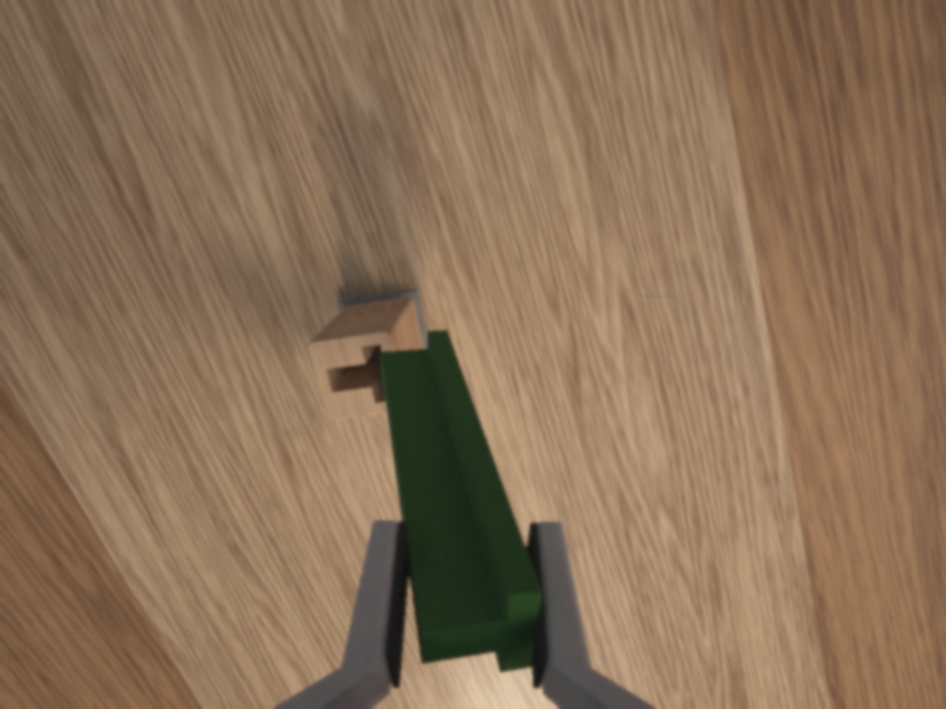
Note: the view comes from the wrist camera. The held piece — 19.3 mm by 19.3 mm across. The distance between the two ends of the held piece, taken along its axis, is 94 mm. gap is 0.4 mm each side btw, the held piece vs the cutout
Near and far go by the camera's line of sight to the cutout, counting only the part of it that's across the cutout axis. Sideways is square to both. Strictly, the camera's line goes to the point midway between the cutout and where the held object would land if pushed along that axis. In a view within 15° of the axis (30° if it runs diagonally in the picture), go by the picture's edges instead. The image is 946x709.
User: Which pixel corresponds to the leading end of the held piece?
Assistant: [414, 360]
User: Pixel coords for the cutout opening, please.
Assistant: [357, 377]
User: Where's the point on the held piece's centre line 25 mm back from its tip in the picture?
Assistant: [425, 407]
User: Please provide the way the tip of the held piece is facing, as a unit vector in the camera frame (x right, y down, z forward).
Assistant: [-0.20, -0.48, 0.85]
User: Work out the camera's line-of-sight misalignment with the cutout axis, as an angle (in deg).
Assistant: 27
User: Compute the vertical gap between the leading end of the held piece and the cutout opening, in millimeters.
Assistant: 16
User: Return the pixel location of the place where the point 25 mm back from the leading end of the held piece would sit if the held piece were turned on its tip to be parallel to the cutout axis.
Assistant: [397, 394]
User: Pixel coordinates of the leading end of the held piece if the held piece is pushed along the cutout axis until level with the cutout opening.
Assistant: [422, 342]
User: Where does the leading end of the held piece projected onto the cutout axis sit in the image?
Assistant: [344, 396]
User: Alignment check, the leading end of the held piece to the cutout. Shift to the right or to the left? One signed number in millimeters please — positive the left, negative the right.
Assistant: 12
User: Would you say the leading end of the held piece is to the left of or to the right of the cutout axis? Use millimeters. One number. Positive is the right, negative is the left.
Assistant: 12
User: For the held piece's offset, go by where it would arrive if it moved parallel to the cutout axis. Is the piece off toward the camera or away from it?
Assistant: toward
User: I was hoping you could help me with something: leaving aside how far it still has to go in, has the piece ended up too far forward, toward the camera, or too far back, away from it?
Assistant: forward
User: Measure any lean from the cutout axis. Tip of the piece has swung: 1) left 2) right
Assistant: 1
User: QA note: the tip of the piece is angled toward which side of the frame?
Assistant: Left
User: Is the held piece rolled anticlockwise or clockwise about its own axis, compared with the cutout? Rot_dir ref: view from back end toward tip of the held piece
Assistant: Clockwise
